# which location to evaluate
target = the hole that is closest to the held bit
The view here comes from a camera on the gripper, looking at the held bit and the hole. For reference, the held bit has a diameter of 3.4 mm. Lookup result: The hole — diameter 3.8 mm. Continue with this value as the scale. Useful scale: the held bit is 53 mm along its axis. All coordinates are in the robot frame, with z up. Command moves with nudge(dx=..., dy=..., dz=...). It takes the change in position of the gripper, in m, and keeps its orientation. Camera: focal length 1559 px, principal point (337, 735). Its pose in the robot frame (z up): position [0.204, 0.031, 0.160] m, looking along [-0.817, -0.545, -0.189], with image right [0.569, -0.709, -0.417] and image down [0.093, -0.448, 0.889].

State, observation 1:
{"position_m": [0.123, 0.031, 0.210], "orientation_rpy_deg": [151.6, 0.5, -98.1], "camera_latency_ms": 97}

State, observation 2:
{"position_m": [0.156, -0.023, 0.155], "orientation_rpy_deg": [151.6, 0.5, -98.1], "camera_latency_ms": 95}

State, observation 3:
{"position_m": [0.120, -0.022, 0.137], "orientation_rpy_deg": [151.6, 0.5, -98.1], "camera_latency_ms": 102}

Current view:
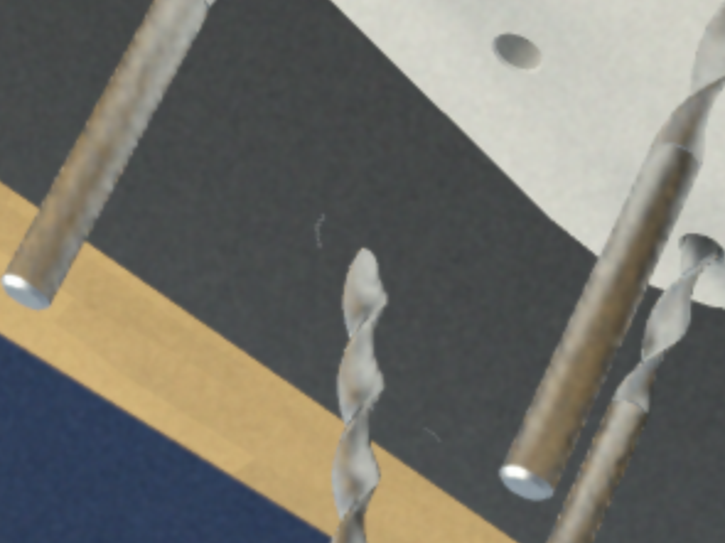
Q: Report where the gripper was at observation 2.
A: [0.156, -0.023, 0.155]
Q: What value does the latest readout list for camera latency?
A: 102 ms
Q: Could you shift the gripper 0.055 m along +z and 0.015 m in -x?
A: nudge(dx=-0.015, dy=0.000, dz=0.055)
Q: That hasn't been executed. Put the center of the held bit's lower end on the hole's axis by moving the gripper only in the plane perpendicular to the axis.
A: nudge(dx=0.005, dy=-0.001, dz=0.000)
